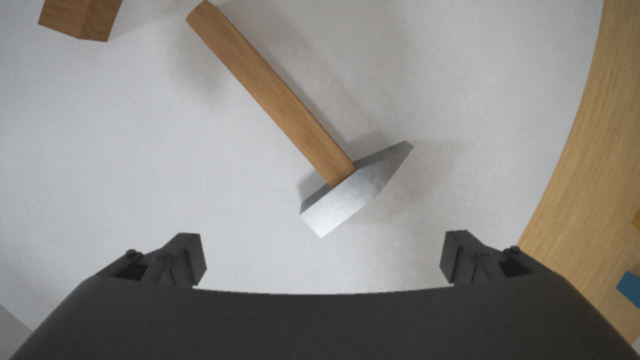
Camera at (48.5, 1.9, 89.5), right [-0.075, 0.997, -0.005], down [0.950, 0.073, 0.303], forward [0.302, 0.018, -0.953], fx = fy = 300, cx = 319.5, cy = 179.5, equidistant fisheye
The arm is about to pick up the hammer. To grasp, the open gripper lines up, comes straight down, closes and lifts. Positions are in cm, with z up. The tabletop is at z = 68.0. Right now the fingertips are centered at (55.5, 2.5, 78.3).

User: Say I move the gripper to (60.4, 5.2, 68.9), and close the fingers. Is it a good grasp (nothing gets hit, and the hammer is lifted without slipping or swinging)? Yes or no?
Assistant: No

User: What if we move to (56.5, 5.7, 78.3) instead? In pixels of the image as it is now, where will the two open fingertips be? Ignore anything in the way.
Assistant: (272, 277) and (492, 266)

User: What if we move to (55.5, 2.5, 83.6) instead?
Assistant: (153, 332) and (493, 329)
